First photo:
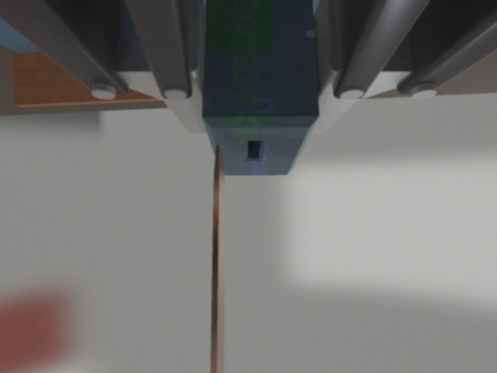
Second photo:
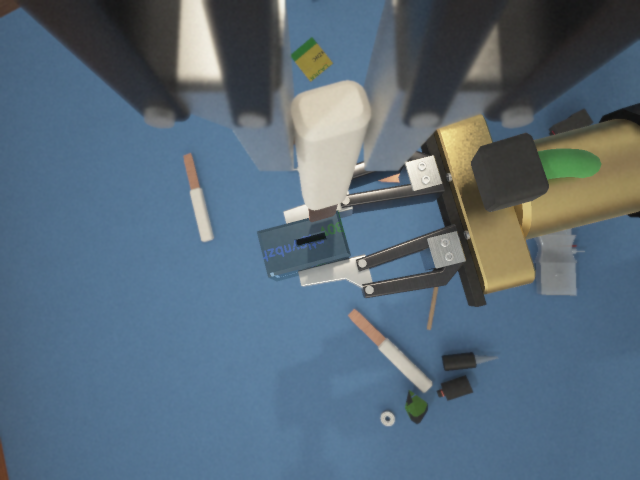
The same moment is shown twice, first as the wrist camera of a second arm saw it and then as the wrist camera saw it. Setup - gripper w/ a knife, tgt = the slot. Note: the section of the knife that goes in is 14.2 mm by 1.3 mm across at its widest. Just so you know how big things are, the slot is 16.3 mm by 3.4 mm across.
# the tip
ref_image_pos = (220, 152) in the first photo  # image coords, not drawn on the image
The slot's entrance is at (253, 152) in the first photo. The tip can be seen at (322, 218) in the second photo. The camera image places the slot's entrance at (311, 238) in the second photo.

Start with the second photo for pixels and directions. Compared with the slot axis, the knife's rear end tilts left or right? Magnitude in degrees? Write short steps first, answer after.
Tip at (322, 218)
50 mm back along its center line: (323, 196)
If it were straight, that would be at (325, 195)
The difference has a component of 1.3 px left
At about 2.39 px/mm, that's 1.3 / 2.39 = 0.5 mm
Its rear end leans asin(0.5 / 50) = 1° that way, so its tip points right
Final answer: 1 deg left

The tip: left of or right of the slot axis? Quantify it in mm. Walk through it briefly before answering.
Tip at (322, 218), slot at (311, 238)
Gap along the axis ≈ 3.1 mm
Pushed straight in, it lands at (321, 219)
Its miss has a component of 10.8 px right
Scale that way ≈ 1.83 px/mm
Offset = 10.8 / 1.83 = 5.9 mm
Final answer: 5.9 mm right

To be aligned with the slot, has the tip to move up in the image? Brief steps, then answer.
Tip at (322, 218), slot at (311, 238)
Gap along the axis ≈ 3.1 mm
Pushed straight in, it lands at (321, 219)
Its miss has a component of 18.9 px up in the image
Scale that way ≈ 1.8 px/mm
Offset = 18.9 / 1.8 = 10.5 mm
Final answer: no

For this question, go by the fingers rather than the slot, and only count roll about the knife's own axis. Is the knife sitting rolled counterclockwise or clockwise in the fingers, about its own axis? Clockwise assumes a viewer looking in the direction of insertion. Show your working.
Across its tip, its midline runs from (311, 221) to (332, 215)
Square in the fingers, that would run from (311, 218) to (333, 218)
So it's rolled about 16° counterclockwise
Final answer: counterclockwise

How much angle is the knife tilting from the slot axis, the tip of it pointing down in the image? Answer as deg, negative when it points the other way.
0

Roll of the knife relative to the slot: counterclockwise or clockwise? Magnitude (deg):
1 deg counterclockwise
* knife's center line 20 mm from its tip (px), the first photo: (219, 233)
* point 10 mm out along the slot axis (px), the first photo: (254, 186)
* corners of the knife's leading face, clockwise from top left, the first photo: (216, 144), (218, 144), (224, 159), (221, 159)
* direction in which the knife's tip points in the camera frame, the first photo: [0.00, -0.98, 0.22]
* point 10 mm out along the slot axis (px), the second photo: (311, 235)
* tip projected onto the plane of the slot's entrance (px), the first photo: (220, 141)

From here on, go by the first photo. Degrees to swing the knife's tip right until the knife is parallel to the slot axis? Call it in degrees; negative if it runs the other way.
0
